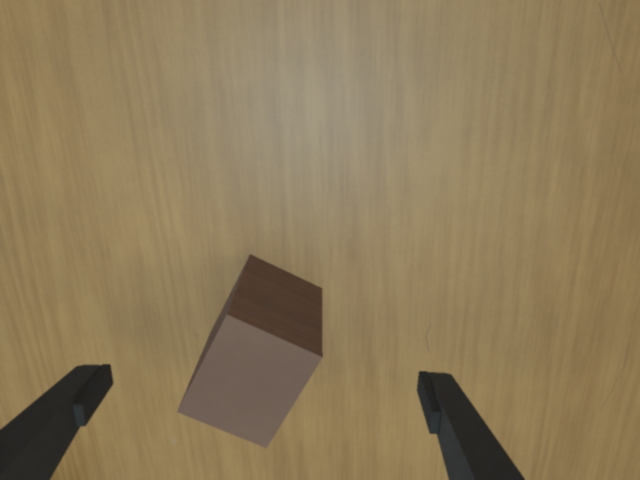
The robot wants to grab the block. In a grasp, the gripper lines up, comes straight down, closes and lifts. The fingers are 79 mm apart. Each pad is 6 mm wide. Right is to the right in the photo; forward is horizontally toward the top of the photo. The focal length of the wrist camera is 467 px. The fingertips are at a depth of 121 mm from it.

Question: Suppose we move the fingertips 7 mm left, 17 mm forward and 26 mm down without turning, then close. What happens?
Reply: It slips out as the fingers close.

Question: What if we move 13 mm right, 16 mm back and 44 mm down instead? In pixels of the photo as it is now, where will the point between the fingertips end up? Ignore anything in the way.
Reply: [317, 337]

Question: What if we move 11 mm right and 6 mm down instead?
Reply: [308, 363]

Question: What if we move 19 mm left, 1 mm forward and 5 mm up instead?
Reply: [188, 385]
